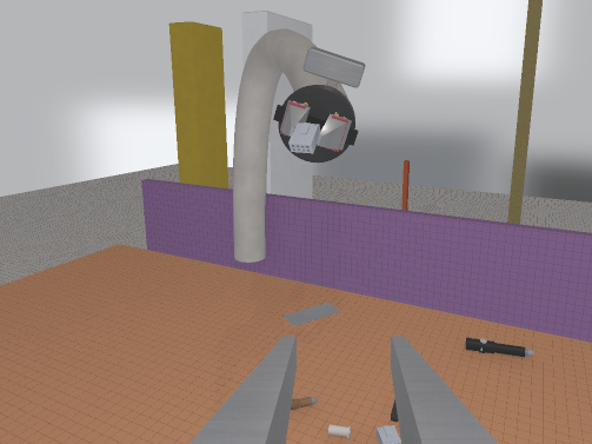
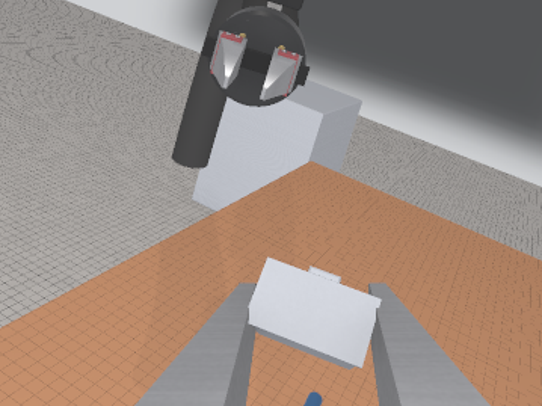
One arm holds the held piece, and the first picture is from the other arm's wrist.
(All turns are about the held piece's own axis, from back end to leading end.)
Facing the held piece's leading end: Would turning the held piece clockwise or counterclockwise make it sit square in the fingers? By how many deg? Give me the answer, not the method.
Clockwise, 19.7 degrees
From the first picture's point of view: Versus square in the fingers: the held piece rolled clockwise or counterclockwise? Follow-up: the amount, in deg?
Counterclockwise, 19.7 degrees
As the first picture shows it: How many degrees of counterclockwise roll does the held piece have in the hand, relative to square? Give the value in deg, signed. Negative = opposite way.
19.7
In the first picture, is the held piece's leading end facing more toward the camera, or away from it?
Toward
